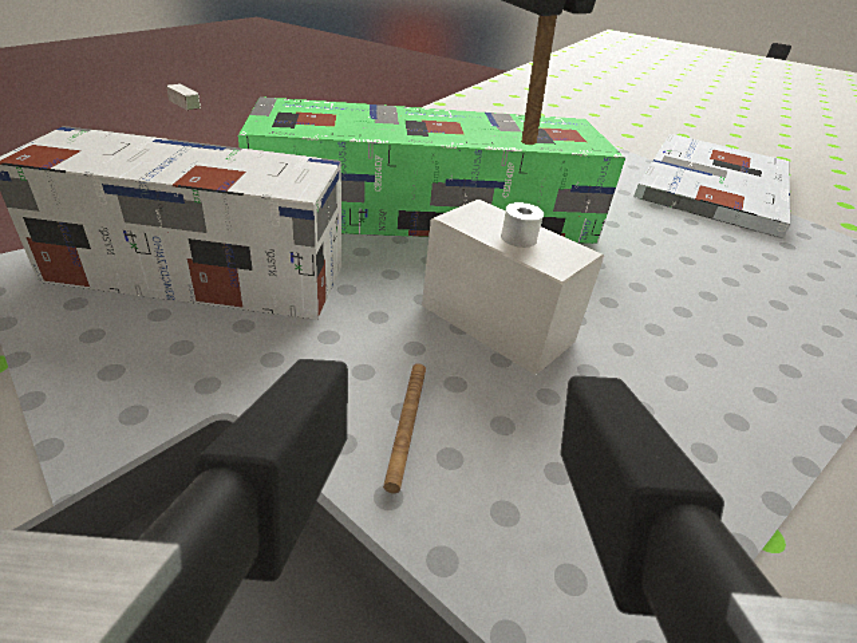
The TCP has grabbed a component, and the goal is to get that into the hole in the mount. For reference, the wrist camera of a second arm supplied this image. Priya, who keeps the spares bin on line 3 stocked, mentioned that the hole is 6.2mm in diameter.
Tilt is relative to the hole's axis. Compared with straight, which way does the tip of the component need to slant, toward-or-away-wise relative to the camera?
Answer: Toward the camera

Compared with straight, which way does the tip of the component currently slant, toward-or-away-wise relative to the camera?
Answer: Away from the camera

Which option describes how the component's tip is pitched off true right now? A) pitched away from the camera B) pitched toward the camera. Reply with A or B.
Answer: A

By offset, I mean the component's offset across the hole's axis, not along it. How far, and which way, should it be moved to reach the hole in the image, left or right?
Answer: 4 mm right

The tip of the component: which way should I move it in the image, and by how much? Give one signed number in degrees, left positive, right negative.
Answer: 3°

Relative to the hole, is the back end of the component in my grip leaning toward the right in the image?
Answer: No
